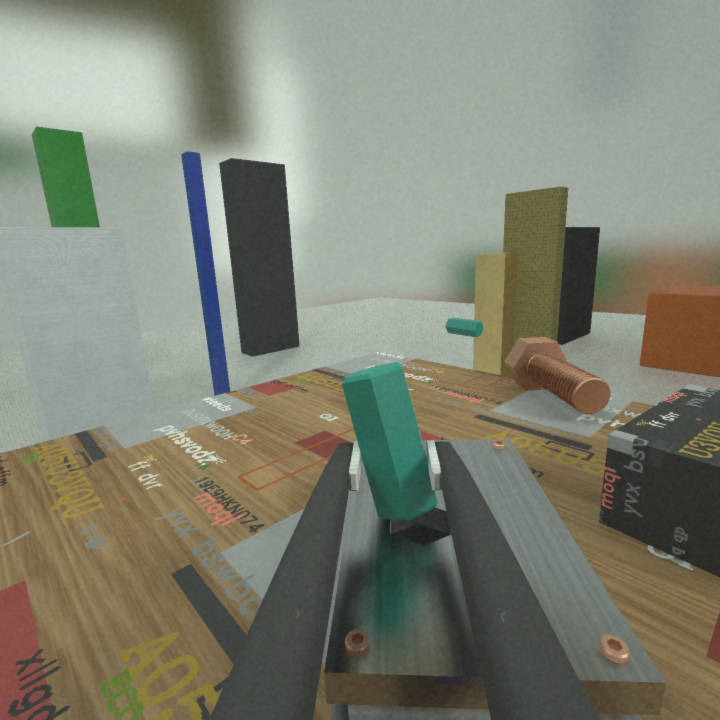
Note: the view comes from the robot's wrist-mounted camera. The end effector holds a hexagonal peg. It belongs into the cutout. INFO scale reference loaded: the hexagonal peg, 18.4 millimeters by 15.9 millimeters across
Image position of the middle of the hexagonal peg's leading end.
(408, 506)
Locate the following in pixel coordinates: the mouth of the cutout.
(420, 522)
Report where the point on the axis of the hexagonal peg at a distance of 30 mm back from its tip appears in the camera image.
(379, 400)
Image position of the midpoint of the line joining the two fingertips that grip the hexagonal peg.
(394, 448)
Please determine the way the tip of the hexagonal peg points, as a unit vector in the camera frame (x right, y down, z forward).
[0.26, 0.96, 0.07]
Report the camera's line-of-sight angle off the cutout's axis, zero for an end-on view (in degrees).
54 degrees
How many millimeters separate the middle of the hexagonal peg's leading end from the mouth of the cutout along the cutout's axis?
3.7 mm
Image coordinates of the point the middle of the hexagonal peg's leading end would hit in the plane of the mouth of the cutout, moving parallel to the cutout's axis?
(408, 518)
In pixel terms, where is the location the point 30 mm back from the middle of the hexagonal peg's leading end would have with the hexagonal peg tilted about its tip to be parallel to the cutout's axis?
(406, 401)
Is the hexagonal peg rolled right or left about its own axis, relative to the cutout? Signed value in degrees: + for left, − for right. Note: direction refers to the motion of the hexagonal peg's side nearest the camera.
0
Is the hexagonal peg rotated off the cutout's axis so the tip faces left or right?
Right
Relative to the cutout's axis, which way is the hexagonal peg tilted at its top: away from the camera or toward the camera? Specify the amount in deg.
Away, 9 degrees
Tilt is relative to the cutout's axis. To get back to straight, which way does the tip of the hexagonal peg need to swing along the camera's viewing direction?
Away from the camera
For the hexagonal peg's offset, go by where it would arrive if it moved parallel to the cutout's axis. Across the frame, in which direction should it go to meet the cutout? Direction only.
right
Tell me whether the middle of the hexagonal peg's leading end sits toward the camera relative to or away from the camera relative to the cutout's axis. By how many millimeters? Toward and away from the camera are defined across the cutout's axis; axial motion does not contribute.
Away, 1.4 mm
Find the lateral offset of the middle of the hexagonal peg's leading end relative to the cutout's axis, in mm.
3.5 mm
